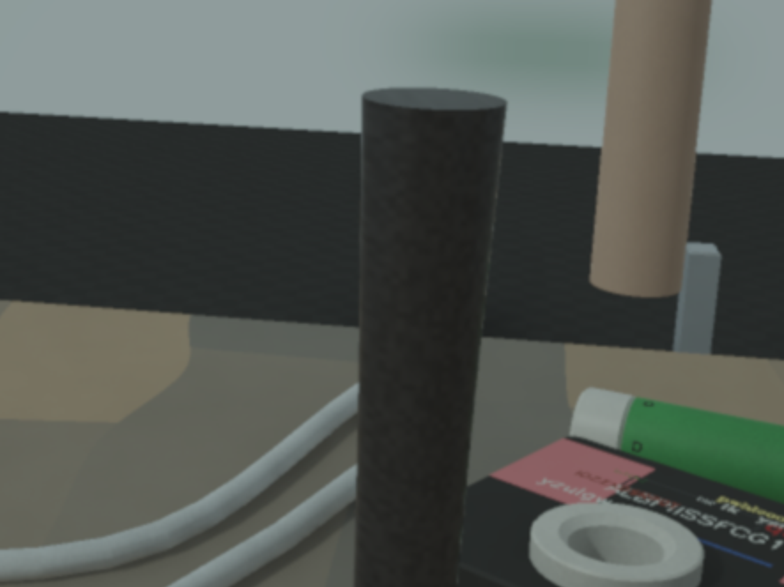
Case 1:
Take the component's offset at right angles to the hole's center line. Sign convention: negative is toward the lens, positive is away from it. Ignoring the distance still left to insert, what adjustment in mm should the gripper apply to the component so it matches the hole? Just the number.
-4.5
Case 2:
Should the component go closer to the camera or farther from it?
Closer
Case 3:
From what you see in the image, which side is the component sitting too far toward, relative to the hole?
The left
